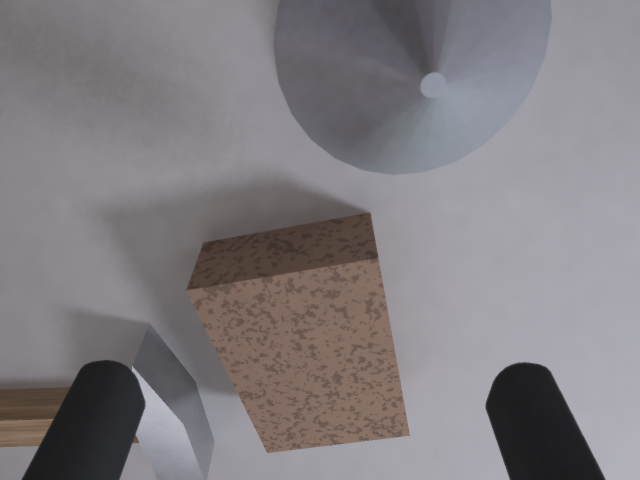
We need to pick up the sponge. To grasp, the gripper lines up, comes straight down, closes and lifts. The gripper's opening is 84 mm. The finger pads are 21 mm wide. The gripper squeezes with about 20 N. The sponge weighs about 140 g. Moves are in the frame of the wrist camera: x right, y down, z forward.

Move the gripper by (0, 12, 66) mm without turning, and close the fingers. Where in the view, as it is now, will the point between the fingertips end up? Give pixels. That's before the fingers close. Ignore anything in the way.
(316, 363)

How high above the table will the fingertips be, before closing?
23 mm

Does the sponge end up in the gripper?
Yes.

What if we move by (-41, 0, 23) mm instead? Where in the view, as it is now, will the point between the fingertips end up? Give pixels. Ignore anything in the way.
(175, 361)

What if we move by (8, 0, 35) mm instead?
(343, 351)

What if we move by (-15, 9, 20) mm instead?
(264, 394)

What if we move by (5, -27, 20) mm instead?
(333, 268)

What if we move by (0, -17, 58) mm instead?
(317, 290)

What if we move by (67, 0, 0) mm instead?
(588, 385)

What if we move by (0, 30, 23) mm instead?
(316, 461)
